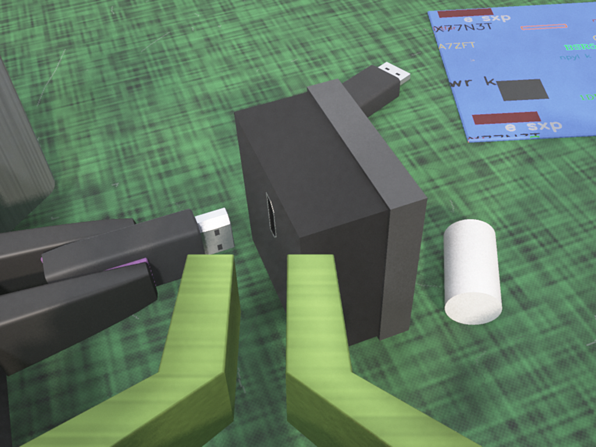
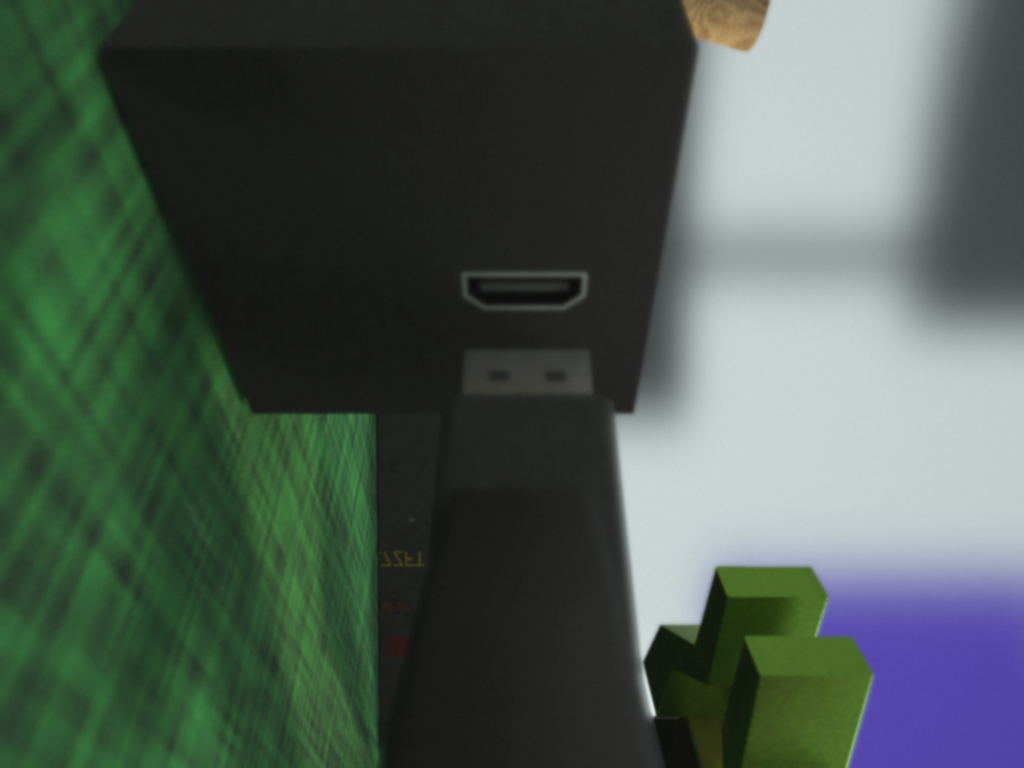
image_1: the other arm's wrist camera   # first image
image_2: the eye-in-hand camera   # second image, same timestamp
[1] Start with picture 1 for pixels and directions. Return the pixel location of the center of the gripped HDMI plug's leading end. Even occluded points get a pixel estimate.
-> (230, 230)
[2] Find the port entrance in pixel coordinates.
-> (271, 218)
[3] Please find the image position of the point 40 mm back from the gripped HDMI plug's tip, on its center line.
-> (89, 273)
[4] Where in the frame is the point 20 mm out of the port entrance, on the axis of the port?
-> (204, 238)
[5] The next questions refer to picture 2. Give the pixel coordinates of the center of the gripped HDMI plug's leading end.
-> (526, 362)
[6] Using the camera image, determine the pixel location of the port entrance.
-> (524, 291)
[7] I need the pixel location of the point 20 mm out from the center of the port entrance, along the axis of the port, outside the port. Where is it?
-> (525, 413)
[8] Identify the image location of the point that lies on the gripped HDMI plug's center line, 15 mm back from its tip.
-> (527, 468)
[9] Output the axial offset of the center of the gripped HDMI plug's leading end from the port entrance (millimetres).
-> 12.3 mm
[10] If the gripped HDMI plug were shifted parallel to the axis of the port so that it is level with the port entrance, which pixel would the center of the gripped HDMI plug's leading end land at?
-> (526, 291)
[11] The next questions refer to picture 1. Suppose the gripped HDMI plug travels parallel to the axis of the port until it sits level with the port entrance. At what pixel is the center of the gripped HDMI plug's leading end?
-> (271, 217)
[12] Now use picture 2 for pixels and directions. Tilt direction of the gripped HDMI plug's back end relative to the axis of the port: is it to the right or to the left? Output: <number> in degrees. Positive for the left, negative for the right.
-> 0
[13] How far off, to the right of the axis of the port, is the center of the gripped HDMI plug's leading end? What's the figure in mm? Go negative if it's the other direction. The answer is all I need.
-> 0.3
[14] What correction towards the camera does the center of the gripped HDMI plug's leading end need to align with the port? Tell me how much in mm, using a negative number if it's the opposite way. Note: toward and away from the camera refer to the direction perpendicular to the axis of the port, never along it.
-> 0.0
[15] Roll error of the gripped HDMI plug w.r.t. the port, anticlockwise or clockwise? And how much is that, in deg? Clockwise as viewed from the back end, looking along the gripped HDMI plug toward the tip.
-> 0°
